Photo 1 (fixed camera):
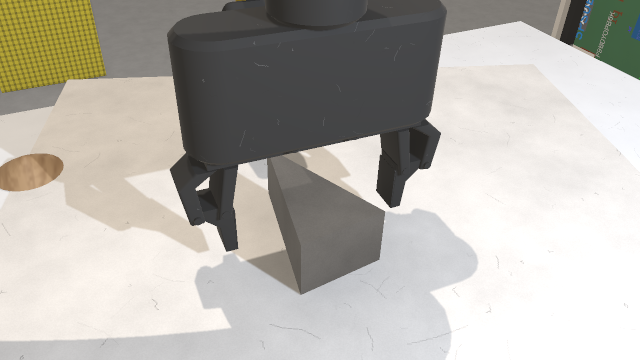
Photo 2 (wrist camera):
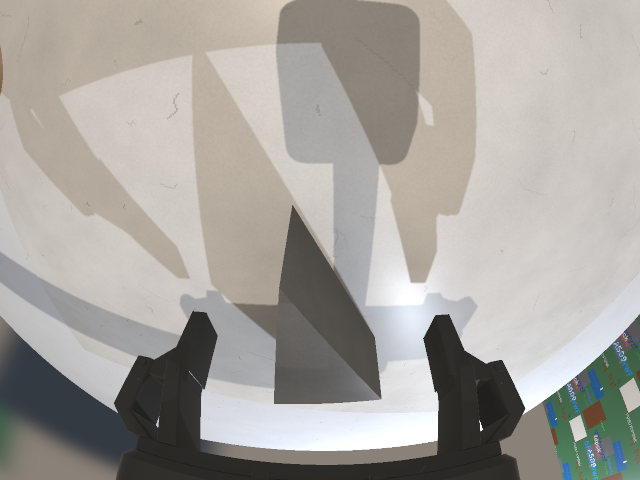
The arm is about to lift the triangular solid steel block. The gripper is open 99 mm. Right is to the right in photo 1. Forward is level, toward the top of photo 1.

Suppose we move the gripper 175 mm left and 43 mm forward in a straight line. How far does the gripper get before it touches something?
About 60 mm
